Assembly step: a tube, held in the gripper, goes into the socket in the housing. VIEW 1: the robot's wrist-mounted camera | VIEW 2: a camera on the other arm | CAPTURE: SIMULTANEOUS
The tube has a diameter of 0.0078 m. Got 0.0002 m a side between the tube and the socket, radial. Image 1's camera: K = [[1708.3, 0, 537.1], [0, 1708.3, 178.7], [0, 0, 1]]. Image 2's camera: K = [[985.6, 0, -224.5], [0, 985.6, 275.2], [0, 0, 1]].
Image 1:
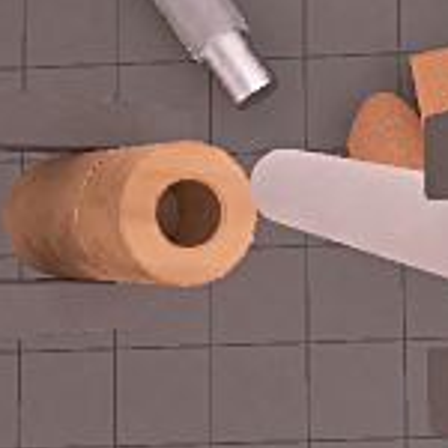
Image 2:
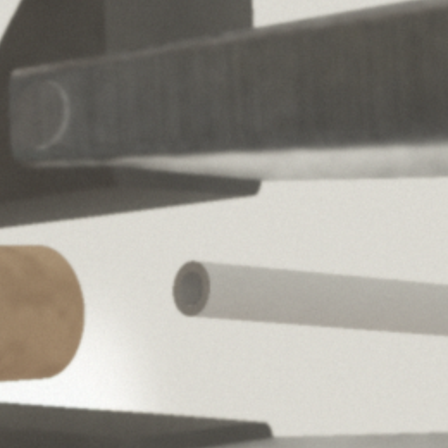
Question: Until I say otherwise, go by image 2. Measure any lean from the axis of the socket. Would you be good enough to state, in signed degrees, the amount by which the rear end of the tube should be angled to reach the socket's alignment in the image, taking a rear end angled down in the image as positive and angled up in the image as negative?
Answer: -5°

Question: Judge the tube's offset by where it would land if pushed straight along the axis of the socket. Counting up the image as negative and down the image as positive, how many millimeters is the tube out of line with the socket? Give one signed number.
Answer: -2.6 mm

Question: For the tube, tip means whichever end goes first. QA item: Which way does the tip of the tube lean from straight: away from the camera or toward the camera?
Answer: The tip leans 10° away from the camera.

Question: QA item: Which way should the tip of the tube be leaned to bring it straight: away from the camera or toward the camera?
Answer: The tip should be leaned 10° toward the camera.
